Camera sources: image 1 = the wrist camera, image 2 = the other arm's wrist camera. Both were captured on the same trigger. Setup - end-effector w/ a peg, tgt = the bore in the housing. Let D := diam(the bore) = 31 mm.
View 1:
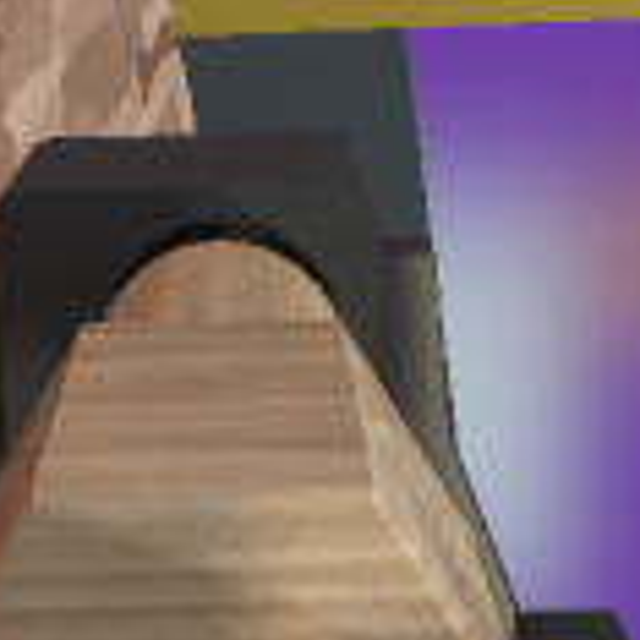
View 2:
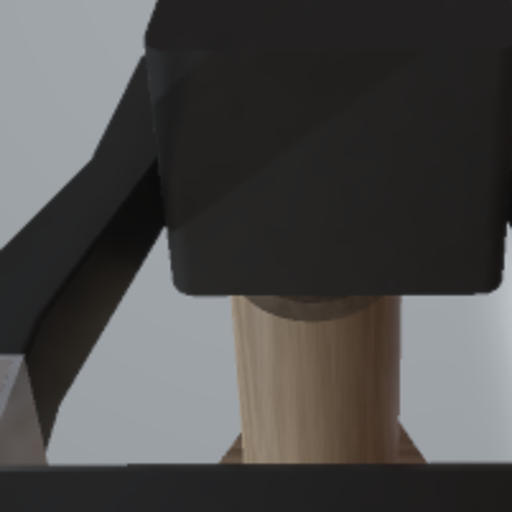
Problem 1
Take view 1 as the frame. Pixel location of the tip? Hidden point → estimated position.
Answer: (221, 357)

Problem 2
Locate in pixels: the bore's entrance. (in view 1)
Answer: (221, 336)

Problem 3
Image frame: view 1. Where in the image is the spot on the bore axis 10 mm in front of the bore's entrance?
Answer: (220, 355)

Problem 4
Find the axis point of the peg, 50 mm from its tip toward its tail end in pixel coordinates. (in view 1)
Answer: (217, 486)

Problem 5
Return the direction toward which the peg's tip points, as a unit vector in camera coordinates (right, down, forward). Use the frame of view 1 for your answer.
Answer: [0.02, -0.23, 0.97]

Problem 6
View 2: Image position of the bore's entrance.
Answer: (314, 193)

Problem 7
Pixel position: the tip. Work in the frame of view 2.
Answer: (315, 242)

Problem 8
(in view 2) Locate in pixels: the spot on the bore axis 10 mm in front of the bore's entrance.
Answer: (315, 237)

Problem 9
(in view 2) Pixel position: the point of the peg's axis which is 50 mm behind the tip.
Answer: (320, 435)

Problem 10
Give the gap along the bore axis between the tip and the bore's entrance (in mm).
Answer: 10.9 mm

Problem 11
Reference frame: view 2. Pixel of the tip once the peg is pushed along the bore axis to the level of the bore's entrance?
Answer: (313, 193)

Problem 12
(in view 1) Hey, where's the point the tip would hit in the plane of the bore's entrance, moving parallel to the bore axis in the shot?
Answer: (222, 336)

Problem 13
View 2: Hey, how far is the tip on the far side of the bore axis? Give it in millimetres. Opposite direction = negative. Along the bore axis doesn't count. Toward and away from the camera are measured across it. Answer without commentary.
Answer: -0.1

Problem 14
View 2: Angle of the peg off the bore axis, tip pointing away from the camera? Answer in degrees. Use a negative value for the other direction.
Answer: 0.3

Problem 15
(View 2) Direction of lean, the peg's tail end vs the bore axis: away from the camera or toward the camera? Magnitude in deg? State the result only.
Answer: toward, 0.3°
